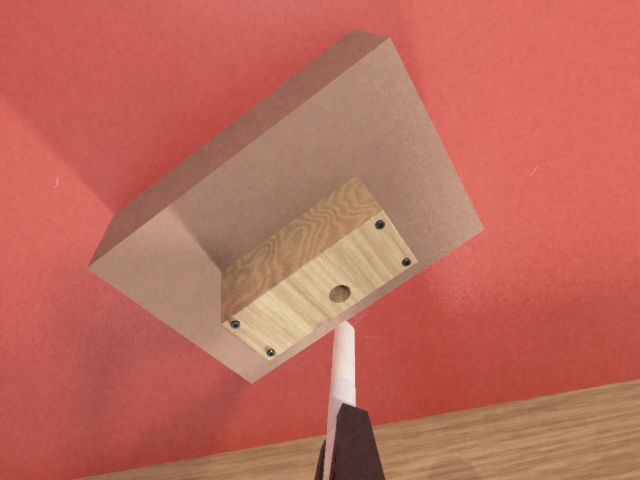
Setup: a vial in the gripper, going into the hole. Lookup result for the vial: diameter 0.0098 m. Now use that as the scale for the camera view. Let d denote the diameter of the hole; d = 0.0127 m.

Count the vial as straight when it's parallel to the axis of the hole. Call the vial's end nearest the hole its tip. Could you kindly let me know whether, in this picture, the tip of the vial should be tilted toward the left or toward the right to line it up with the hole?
The tip should be tilted toward the left.
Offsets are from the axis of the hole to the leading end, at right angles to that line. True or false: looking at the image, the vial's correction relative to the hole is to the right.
True
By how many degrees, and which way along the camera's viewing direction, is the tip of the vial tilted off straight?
17° away from the camera
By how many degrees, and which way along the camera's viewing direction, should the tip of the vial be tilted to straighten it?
17° toward the camera
